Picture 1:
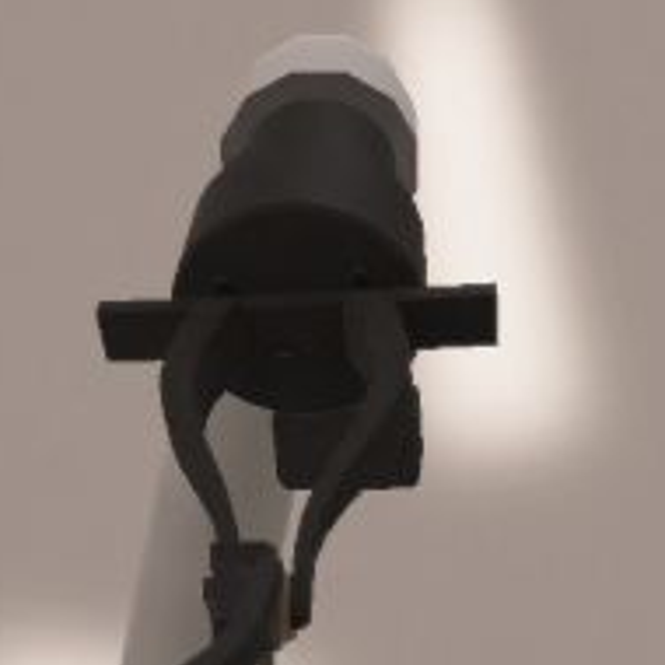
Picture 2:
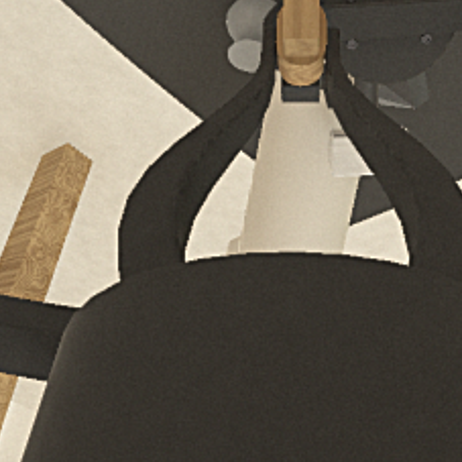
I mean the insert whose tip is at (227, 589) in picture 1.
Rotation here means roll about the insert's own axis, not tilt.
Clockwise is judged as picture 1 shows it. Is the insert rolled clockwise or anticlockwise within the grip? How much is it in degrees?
0°
